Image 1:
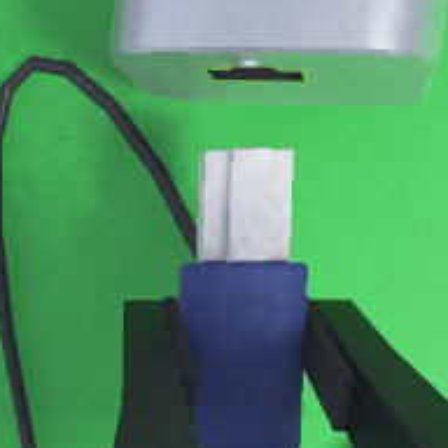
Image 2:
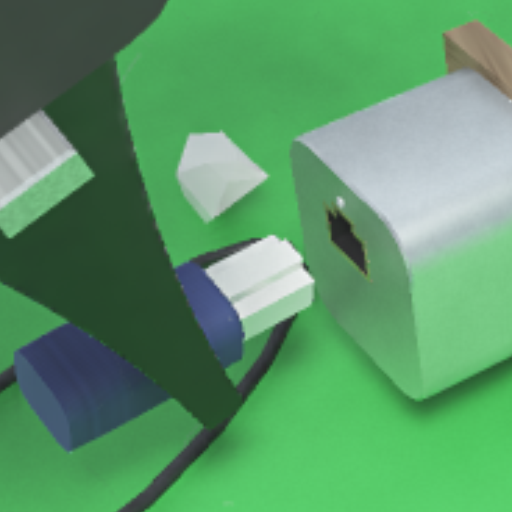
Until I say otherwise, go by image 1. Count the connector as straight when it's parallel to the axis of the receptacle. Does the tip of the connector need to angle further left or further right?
Further right
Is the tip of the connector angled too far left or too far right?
Too far left
